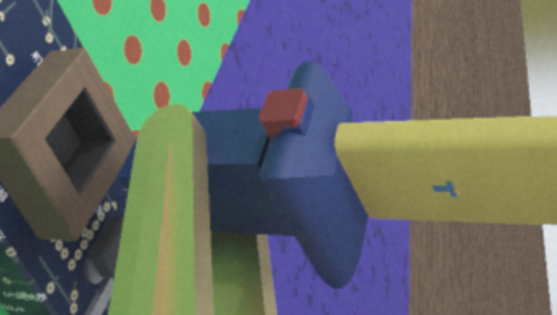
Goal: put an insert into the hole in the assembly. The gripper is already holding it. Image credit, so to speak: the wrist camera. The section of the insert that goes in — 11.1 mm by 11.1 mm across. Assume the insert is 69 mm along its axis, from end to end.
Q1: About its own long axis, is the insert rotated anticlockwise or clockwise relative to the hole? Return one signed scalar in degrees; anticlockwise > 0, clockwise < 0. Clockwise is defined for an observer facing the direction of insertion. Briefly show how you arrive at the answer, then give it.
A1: Across its tip, its midline runs from (131, 196) to (154, 147)
Matched to the hole, that would run from (129, 194) to (156, 149)
So it's rolled about 6° anticlockwise
So: 6

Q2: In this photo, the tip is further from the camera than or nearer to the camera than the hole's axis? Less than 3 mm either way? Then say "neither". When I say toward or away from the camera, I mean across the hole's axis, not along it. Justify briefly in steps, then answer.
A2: Tip at (143, 171), hole at (82, 140)
Gap along the axis ≈ 10.2 mm
Pushed straight in, it lands at (100, 171)
Its miss has a component of 18.6 px further from the camera
Scale that way ≈ 3.64 px/mm
Offset = 18.6 / 3.64 = 5.1 mm
So: Further

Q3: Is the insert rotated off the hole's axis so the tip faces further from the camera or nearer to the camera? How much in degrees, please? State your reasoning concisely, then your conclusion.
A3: If it were straight, the insert would be seen about 52° from end-on
It's seen about 52° from end-on
Its tail end leans 52 - 52 = 0°
So: 0 degrees
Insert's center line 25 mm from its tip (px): (267, 171)
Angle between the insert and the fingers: 71 degrees
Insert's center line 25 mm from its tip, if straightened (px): (267, 171)
